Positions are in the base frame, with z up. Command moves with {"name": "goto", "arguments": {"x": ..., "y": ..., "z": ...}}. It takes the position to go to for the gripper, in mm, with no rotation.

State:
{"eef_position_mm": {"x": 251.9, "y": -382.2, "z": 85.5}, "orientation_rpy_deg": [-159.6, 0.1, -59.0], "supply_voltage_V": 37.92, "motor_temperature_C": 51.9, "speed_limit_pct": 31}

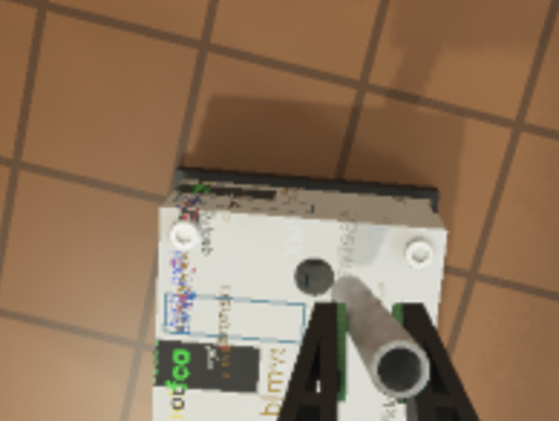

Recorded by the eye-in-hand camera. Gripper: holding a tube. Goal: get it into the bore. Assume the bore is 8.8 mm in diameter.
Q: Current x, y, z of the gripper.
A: {"x": 251.9, "y": -382.2, "z": 85.5}

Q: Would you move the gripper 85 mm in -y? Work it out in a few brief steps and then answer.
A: Now at {"x": 251.9, "y": -382.2, "z": 85.5}
Move by {"x": 0.0, "y": -85.0, "z": 0.0}
x: 251.9 + 0.0 = 251.9
y: -382.2 - 85.0 = -467.2
z: 85.5 + 0.0 = 85.5
Answer: {"name": "goto", "arguments": {"x": 251.9, "y": -467.2, "z": 85.5}}

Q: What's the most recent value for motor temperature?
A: 51.9 C
